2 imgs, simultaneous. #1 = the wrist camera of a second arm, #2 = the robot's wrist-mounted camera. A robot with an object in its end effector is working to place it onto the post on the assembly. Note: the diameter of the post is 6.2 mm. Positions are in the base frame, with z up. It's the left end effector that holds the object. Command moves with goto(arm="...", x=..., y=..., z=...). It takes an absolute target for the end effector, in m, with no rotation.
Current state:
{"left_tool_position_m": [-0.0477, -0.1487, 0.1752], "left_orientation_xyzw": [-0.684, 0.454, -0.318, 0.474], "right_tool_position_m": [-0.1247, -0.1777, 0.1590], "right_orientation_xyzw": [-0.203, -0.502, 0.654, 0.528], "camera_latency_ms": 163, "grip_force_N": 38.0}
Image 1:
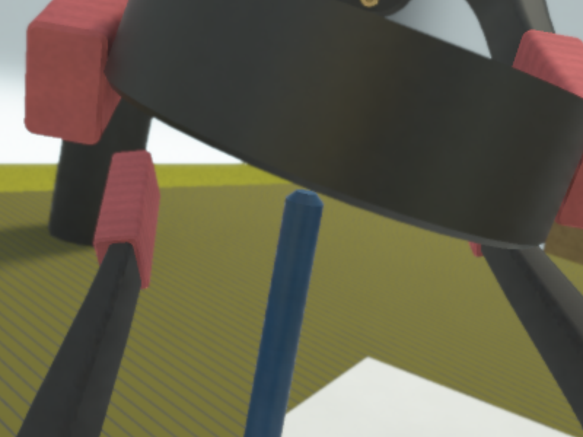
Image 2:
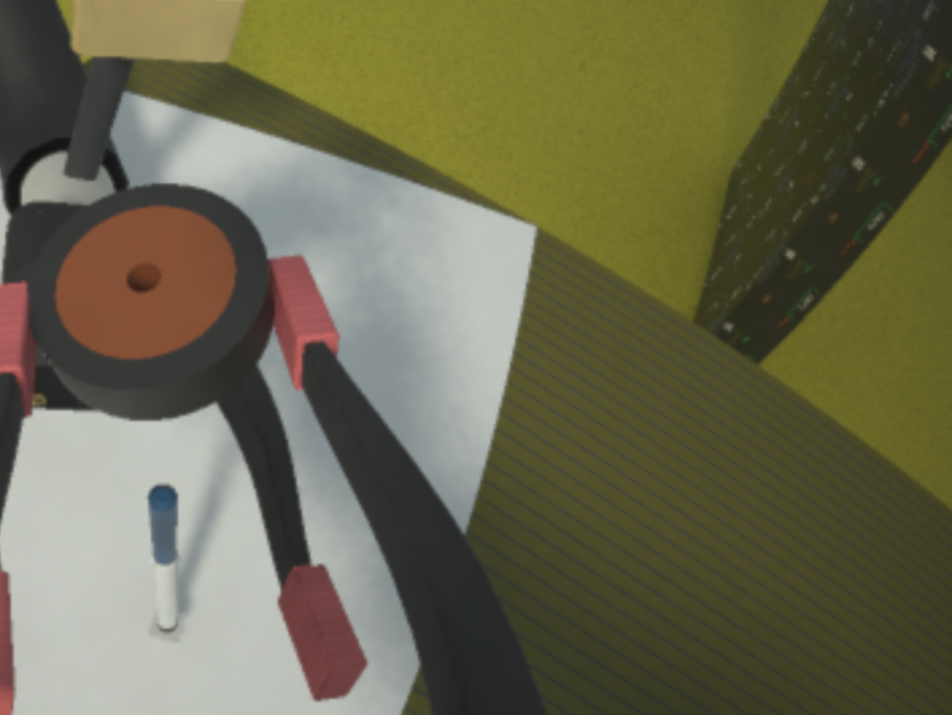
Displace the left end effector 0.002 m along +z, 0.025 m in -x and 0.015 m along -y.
goto(arm="left", x=-0.0727, y=-0.1637, z=0.1772)
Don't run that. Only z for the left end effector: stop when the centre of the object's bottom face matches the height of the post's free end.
goto(arm="left", x=-0.0477, y=-0.1487, z=0.1635)
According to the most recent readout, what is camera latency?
163 ms
